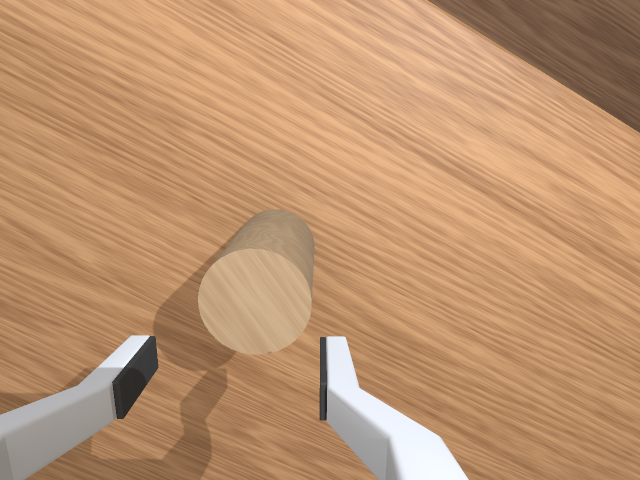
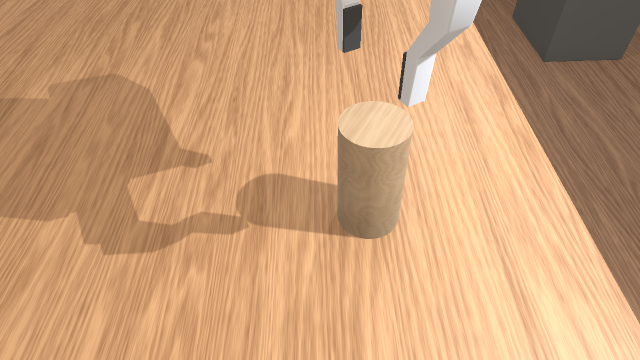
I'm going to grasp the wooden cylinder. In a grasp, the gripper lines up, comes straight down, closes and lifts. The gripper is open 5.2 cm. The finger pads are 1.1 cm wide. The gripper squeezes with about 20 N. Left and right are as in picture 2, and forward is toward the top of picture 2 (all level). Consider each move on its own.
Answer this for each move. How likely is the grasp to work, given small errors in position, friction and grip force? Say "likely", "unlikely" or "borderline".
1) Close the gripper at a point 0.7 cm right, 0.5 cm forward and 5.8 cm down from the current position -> likely
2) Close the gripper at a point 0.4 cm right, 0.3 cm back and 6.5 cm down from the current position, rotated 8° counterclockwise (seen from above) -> borderline
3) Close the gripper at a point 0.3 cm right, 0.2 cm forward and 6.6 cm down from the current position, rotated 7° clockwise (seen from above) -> likely
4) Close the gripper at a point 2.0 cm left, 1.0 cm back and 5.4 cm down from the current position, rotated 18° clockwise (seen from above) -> unlikely
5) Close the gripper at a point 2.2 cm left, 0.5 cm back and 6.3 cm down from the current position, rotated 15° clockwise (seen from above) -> unlikely
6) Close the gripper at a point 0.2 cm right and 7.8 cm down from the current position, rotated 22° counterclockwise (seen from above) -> likely
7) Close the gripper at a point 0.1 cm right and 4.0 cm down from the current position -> likely
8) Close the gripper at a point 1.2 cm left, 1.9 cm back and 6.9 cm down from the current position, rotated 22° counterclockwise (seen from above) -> unlikely
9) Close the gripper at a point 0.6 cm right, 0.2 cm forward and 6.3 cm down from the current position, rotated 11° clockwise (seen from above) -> likely
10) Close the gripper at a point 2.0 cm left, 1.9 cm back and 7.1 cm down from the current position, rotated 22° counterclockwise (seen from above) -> unlikely
